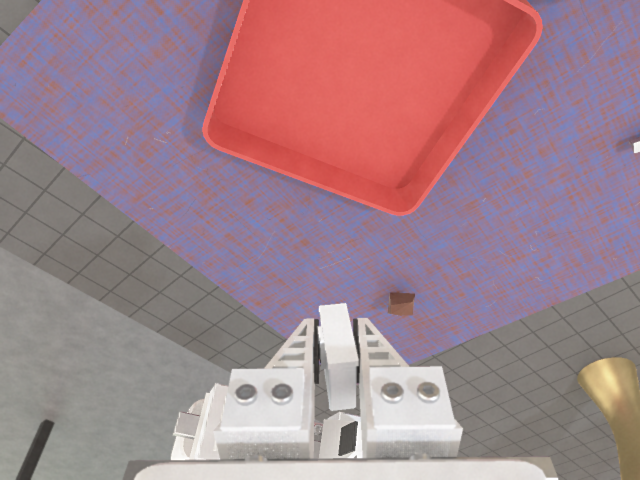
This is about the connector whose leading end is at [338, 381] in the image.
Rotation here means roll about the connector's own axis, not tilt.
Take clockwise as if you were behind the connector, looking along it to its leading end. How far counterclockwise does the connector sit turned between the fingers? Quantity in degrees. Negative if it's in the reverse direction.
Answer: 7

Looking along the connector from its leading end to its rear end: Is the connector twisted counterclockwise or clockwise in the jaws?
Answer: Clockwise

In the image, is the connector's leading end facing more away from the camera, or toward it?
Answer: Away
